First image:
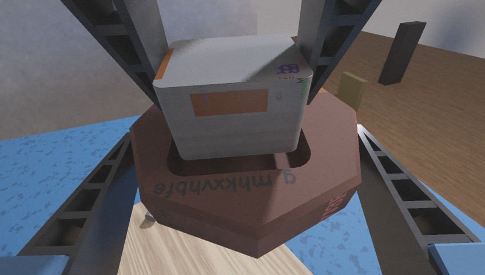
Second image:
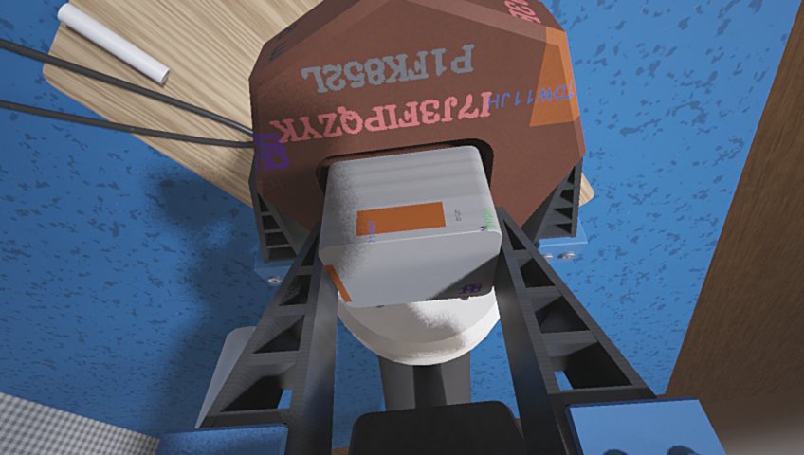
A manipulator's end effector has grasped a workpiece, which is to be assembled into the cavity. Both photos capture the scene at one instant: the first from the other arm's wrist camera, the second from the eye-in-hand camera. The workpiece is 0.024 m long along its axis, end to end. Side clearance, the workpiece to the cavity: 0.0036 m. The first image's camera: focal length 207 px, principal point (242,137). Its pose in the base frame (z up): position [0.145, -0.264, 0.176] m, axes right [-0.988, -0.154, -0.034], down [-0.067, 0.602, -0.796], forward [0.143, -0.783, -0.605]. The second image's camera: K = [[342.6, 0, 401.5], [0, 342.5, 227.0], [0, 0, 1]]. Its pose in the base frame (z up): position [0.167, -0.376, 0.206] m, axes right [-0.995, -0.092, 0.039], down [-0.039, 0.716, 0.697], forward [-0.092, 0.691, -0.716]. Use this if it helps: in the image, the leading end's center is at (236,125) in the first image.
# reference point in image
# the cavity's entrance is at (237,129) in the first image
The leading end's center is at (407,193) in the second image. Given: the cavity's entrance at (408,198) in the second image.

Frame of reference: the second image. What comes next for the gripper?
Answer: It's lined up and straight, so slide it straight in.
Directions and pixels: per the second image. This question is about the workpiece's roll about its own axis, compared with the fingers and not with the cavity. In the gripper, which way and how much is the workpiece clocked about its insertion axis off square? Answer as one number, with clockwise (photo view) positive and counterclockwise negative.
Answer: -3.2°
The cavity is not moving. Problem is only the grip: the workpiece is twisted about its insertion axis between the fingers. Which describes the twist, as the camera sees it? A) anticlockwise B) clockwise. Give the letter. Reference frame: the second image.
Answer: A
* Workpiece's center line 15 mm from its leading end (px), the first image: (234,86)
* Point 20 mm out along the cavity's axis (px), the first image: (233,74)
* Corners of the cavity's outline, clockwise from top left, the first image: (180,104), (288,96), (317,166), (162,178)
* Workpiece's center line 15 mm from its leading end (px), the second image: (411,240)
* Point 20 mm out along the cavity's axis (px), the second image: (413,262)
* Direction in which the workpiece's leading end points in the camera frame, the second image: [-0.04, -0.79, 0.61]
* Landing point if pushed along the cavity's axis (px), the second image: (407,193)
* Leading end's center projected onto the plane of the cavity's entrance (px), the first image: (237,126)
